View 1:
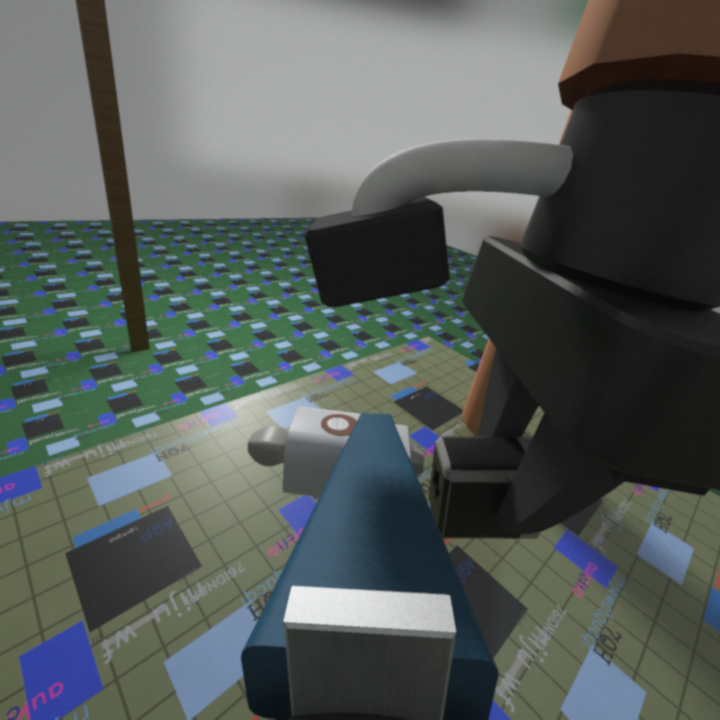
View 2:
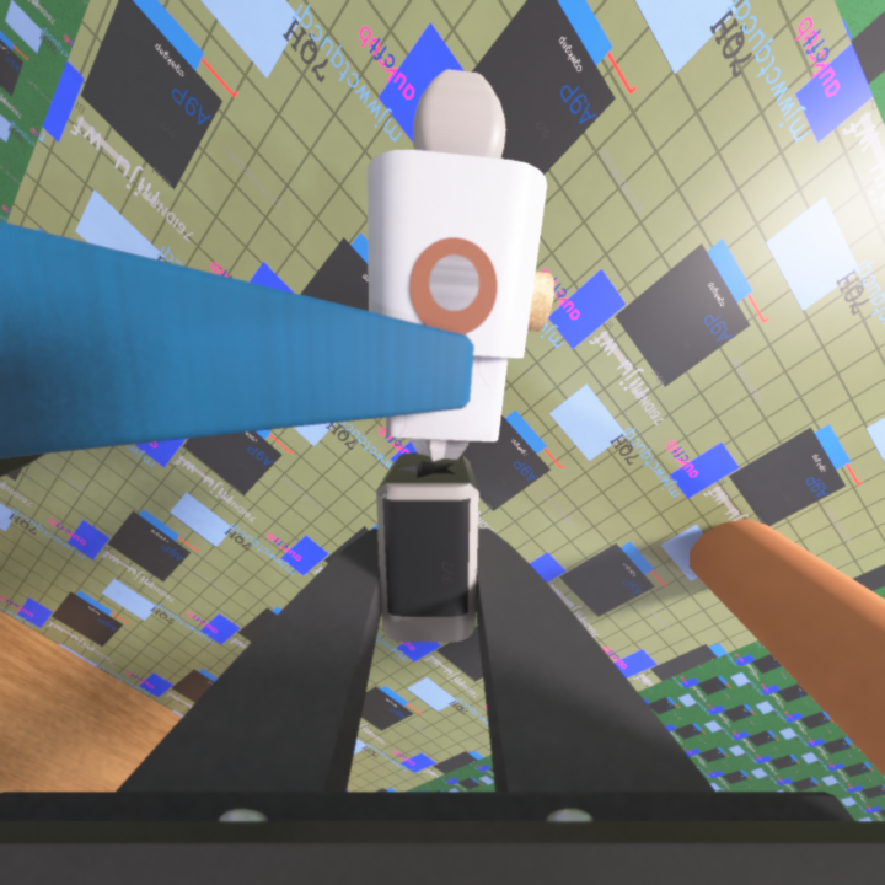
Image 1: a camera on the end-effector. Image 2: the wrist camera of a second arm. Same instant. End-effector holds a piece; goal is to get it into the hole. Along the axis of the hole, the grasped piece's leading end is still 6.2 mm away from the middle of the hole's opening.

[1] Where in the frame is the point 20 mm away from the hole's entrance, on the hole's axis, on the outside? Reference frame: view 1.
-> (389, 482)
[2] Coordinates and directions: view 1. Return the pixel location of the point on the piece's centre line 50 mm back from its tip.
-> (304, 449)
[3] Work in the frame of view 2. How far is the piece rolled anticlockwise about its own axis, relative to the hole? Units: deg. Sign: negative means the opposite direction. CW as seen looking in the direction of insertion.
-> 3
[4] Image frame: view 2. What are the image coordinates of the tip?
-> (439, 454)
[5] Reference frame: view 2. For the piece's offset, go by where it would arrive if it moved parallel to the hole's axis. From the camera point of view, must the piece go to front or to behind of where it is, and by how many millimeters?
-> To behind, 7.8 mm
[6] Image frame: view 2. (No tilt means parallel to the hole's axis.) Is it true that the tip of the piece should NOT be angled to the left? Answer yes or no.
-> yes
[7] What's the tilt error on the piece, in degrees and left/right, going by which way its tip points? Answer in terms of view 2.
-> 3° left
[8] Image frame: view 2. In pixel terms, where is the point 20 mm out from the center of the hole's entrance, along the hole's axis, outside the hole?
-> (428, 398)
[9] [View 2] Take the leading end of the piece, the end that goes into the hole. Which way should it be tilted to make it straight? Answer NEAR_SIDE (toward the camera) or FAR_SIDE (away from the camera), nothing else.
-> NEAR_SIDE
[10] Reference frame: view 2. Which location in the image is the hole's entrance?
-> (429, 468)
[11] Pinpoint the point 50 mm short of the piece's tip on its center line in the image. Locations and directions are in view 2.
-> (452, 229)
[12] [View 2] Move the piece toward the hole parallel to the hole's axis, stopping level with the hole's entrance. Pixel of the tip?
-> (439, 476)
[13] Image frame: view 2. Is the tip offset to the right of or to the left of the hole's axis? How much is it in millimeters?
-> right, 2.6 mm
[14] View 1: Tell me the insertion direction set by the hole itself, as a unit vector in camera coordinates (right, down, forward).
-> [1.00, 0.01, 0.00]
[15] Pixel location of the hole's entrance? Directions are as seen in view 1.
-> (436, 482)
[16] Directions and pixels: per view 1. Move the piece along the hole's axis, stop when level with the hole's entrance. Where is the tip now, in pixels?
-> (436, 464)
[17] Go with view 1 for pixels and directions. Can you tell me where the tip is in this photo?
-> (422, 464)
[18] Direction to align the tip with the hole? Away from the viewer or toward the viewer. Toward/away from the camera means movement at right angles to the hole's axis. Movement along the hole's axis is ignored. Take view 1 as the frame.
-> away
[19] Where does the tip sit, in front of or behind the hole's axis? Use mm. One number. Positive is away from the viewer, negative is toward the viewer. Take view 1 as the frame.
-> -3.1
